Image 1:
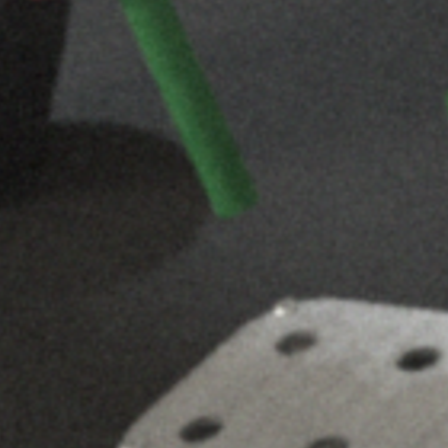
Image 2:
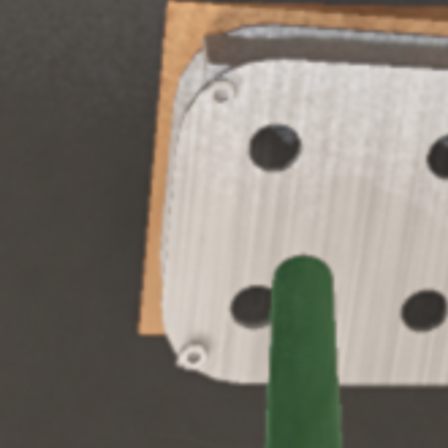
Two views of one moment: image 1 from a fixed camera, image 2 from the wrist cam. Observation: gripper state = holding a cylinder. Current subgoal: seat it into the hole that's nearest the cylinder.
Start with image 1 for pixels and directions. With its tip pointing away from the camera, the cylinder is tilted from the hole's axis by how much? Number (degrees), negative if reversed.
-4

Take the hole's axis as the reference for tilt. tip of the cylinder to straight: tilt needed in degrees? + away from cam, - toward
+4°

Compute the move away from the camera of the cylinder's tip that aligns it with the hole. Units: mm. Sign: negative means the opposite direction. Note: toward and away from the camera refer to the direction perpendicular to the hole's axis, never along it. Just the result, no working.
3

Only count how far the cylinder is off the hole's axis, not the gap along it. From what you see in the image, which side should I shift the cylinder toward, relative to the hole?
The right

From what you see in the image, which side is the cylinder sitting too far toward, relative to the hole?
The left

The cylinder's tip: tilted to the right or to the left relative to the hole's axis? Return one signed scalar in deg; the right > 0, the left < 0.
6

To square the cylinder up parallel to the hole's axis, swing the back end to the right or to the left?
right
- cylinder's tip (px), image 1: (238, 205)
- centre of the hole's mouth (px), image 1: (297, 342)
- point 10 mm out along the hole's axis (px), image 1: (281, 294)
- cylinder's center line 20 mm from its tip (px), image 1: (193, 104)
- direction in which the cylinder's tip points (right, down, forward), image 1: [0.35, 0.87, 0.34]
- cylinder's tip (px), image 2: (303, 281)
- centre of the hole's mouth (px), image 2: (275, 148)
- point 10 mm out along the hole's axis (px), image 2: (282, 178)
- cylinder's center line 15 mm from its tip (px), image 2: (303, 354)
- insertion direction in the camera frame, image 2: [-0.17, -0.35, 0.92]
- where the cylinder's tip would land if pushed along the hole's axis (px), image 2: (276, 172)
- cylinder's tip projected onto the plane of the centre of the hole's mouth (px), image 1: (286, 354)
